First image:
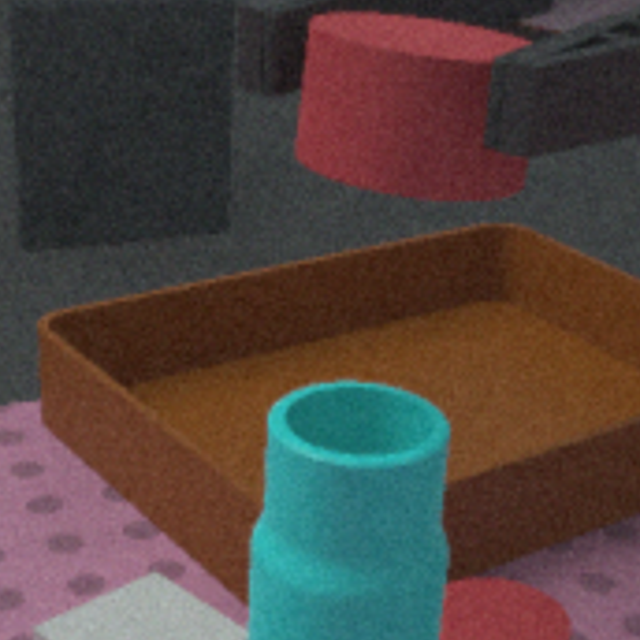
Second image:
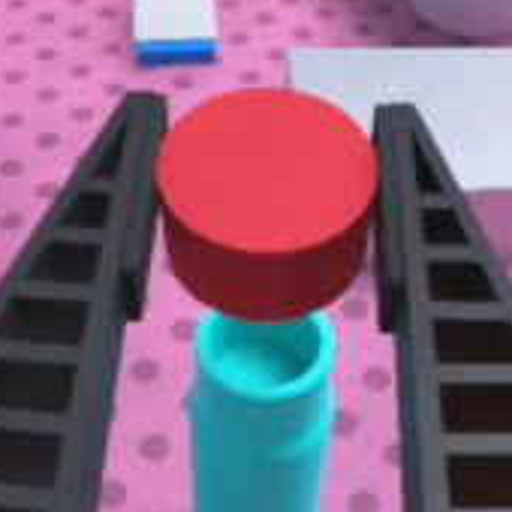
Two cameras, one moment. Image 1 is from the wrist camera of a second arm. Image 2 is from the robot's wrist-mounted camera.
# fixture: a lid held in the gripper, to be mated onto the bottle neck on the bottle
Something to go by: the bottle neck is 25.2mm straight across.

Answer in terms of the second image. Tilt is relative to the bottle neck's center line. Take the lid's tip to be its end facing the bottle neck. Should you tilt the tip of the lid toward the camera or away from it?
toward

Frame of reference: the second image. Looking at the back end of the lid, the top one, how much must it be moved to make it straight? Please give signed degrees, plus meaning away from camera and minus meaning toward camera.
+5°

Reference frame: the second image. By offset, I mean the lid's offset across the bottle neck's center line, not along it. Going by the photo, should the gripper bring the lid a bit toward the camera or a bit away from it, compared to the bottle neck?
A bit away from the camera, 6.9 mm.

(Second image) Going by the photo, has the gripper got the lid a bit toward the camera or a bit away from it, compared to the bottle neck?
A bit toward the camera, 6.9 mm.
